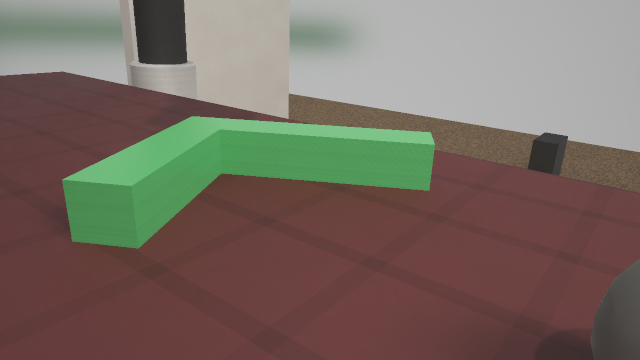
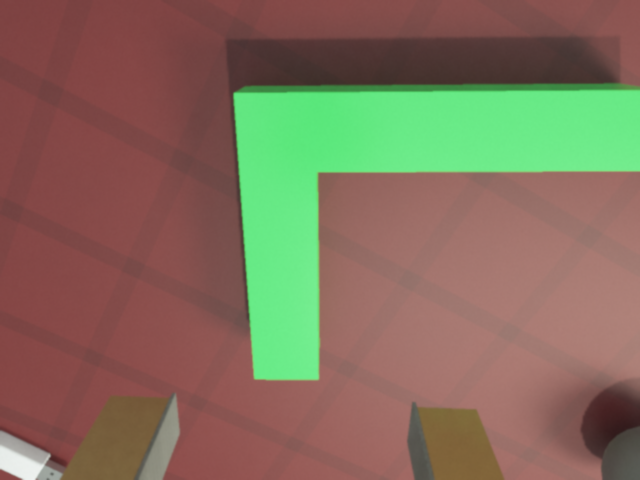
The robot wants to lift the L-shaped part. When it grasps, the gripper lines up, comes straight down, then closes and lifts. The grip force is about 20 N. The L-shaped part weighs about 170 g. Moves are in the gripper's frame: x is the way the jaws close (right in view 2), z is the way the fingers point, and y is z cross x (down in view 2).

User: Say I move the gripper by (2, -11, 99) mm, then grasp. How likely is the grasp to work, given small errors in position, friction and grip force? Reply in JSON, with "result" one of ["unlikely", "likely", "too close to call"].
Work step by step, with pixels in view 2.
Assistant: Open fingertips: (256, 198) and (375, 202)
Their height above the table: 33 mm
Way in: clear.
Between the pads: nothing. They close 6 mm short of it.
Answer: {"result": "unlikely"}
